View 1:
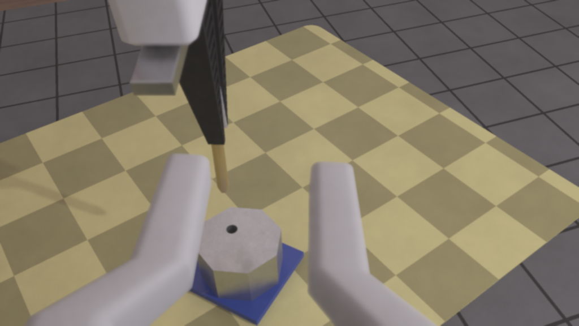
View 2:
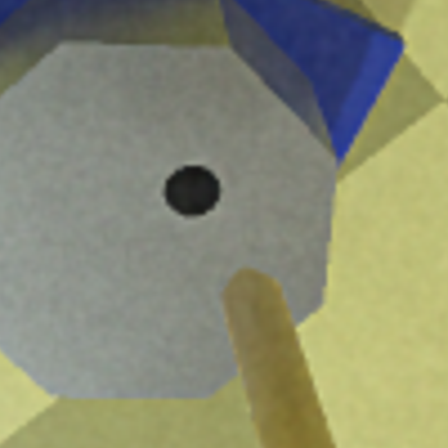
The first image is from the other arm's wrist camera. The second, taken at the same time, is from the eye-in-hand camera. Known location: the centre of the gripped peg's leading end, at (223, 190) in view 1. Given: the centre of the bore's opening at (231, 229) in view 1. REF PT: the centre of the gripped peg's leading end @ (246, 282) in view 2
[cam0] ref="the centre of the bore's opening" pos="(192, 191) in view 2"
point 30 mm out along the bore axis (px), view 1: (226, 192)
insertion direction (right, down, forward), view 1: [0.02, 0.73, 0.68]
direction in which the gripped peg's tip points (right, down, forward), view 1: [0.02, 0.76, 0.65]
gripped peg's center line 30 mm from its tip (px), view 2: (295, 439)
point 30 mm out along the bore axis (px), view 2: (213, 315)
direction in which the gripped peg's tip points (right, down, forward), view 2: [-0.17, -0.37, 0.91]
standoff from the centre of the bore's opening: 27.5 mm
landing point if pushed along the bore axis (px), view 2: (223, 172)
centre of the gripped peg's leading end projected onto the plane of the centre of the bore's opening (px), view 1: (228, 224)
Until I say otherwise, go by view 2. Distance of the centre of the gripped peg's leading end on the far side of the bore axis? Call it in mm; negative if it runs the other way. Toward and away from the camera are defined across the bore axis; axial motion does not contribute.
-1.6
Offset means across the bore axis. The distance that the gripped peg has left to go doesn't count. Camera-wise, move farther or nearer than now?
Farther
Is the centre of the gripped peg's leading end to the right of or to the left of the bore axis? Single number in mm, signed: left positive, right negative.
-3.9
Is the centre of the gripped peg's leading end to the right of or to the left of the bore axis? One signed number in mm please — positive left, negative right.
-3.9
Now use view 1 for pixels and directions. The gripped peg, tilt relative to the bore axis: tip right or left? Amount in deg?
left, 1°
